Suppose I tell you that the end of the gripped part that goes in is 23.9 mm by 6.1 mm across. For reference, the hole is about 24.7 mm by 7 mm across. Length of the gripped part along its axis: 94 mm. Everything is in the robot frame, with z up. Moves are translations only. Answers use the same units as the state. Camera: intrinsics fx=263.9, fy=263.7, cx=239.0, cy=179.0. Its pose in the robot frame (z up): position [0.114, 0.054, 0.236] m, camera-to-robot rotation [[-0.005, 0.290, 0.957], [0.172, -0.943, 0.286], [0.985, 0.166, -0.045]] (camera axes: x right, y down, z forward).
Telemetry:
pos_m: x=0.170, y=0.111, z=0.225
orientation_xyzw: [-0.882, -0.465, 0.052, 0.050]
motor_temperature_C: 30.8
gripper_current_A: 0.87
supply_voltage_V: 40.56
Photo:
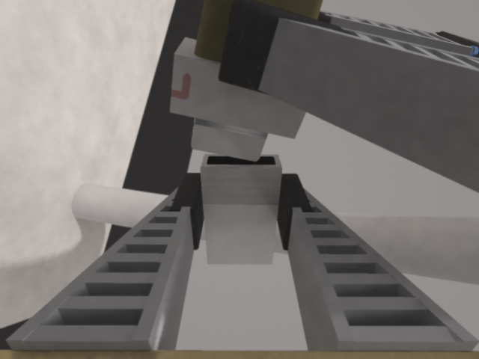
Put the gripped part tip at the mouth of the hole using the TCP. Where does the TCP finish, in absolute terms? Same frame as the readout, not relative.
x=0.174, y=0.110, z=0.231

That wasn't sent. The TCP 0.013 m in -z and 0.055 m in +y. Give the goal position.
x=0.170, y=0.166, z=0.212
